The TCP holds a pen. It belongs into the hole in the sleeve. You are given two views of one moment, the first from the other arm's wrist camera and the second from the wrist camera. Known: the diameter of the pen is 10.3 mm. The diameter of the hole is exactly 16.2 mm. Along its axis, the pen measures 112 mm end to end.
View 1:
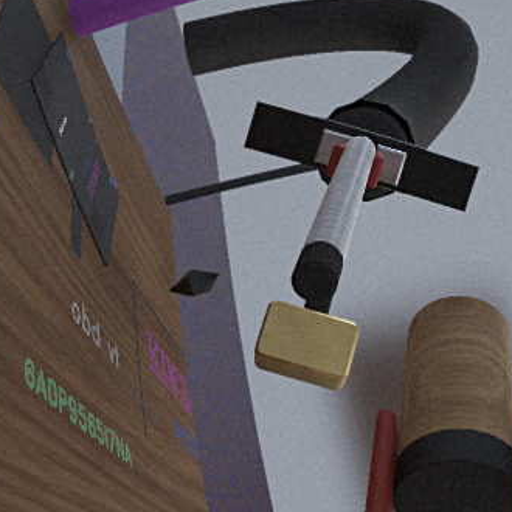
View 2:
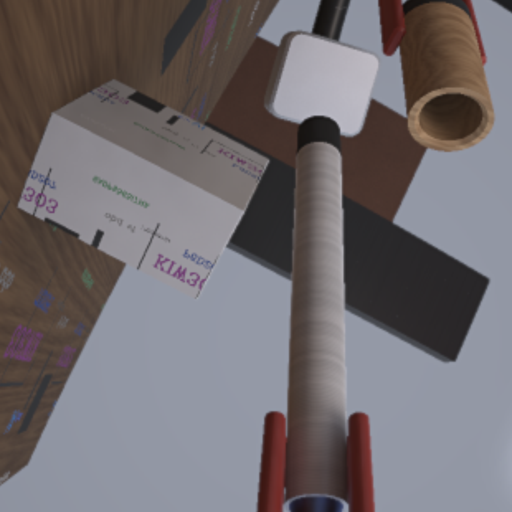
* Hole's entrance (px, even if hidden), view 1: (458, 338)
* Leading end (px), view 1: (313, 284)
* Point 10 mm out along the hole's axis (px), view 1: (458, 311)
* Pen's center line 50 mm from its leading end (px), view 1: (342, 198)
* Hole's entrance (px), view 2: (451, 120)
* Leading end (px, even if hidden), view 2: (319, 129)
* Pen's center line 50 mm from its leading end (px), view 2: (317, 288)
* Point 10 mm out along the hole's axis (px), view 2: (455, 148)
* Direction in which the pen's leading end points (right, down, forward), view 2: [0.00, -0.81, 0.58]
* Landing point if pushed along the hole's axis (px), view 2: (319, 116)
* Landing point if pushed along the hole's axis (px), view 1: (309, 297)
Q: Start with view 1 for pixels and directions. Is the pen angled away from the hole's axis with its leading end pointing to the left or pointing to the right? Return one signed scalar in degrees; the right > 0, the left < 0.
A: 1
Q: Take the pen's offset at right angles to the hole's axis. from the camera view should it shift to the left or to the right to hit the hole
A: to the right
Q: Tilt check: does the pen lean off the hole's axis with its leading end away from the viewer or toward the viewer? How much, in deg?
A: Toward, 5 degrees
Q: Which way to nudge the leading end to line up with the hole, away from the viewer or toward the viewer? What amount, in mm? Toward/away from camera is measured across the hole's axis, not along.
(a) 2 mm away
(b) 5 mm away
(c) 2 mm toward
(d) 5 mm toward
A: b
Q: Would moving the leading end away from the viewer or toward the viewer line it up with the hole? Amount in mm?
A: Away, 5 mm
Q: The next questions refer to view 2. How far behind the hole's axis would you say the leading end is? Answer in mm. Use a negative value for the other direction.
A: -4
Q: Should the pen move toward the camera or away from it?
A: away
